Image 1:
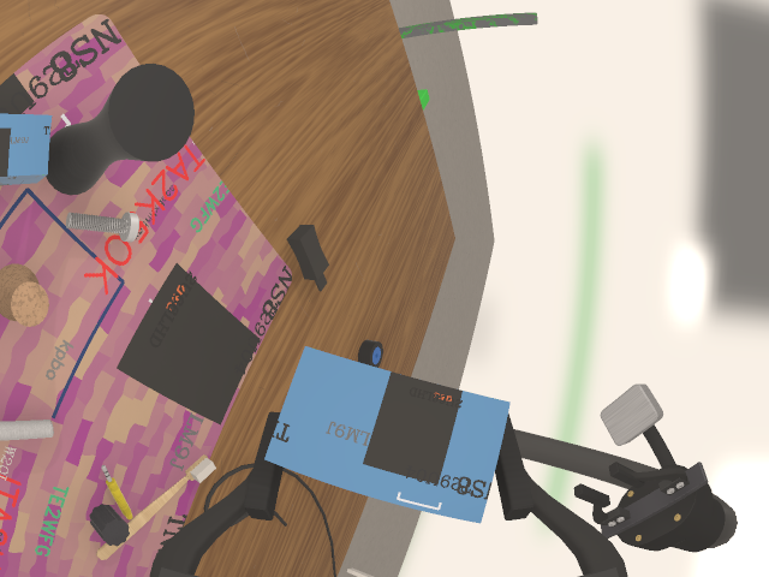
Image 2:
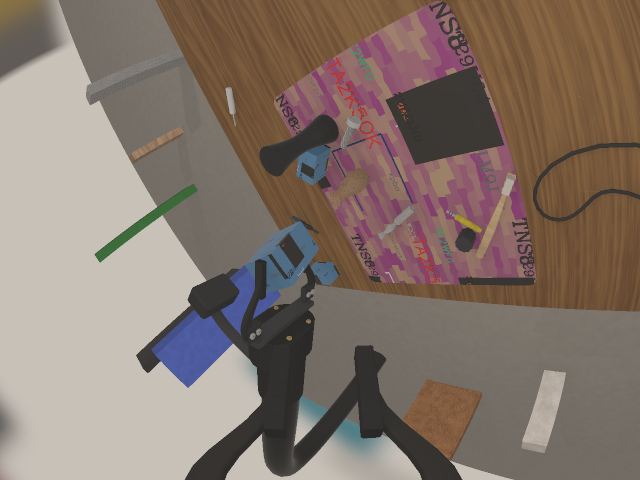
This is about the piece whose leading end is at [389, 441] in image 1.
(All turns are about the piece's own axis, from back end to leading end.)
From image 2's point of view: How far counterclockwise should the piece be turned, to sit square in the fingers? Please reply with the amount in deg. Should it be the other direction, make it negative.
-16.4
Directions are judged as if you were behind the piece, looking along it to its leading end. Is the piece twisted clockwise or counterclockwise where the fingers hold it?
Clockwise
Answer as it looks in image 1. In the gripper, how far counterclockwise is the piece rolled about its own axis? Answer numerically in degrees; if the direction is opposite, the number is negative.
-16.4
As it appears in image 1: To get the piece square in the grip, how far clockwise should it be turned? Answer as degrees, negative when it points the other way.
-16.4
